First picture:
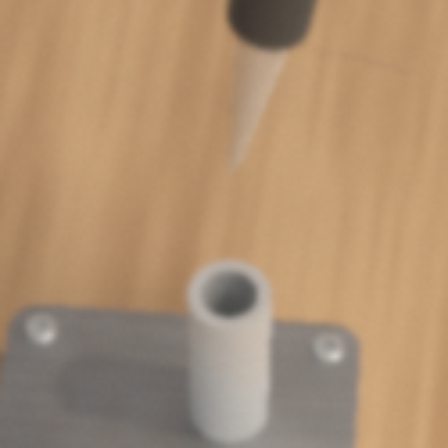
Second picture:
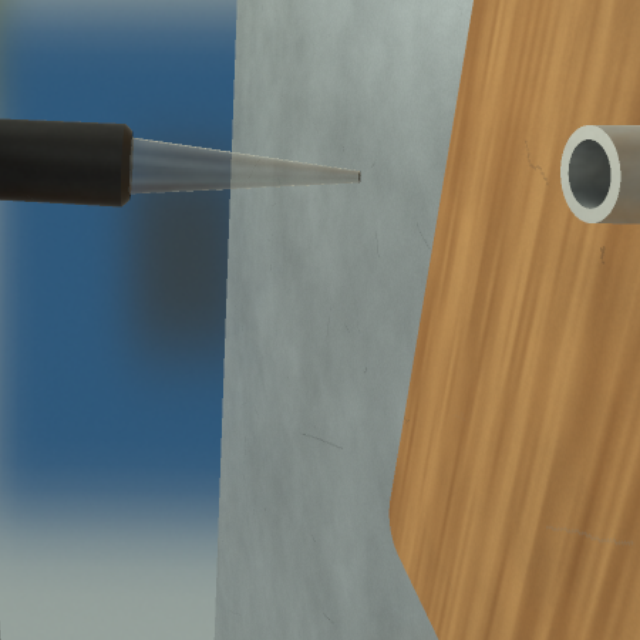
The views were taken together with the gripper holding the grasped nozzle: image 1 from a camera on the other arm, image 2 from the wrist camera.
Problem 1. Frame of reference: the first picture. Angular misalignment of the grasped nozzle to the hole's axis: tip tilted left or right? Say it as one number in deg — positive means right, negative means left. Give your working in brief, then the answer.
Tip at (232, 167)
30 mm back along its center line: (268, 16)
If it were straight, that would be at (233, 13)
The difference has a component of 35.2 px right
At about 7.9 px/mm, that's 35.2 / 7.9 = 4.5 mm
Its rear end leans asin(4.5 / 30) = 9° that way, so its tip points left
Answer: -9
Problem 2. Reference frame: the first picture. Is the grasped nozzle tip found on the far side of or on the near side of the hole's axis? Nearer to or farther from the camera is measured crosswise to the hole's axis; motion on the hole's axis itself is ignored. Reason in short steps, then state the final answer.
The first picture: tip at (232, 167), hole at (229, 294)
The second picture: tip at (359, 176), hole at (588, 174)
Let g be the gap along the axis, d the offset away from the first picture's camera, and s the offset to the right in the first picture
s ≈ 0.3 mm
In the first picture it looks 17.3 mm out along the axis: 0.59 g + 0.81 d = 17.3
In the second picture it looks 24.6 mm out along the axis: 0.86 g + 0.13 d + 0.5 s = 24.6
Solving: g = 28.3 mm, d = 0.7 mm
Answer: Far side
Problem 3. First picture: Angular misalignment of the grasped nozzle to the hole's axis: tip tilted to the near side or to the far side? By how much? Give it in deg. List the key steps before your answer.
Tip at (232, 167)
30 mm back along its center line: (268, 16)
If it were straight, that would be at (233, 13)
The difference has a component of 0.6 px to the near side
At about 6.07 px/mm, that's 0.6 / 6.07 = 0.1 mm
Its rear end leans asin(0.1 / 30) = 0° that way
Answer: 0°
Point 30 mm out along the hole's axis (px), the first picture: (230, 163)
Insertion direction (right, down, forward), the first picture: [-0.03, 0.44, 0.90]
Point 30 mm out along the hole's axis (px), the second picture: (348, 171)
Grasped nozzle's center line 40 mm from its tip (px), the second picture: (49, 161)
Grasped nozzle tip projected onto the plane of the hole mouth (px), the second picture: (586, 178)
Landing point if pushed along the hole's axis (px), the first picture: (231, 290)
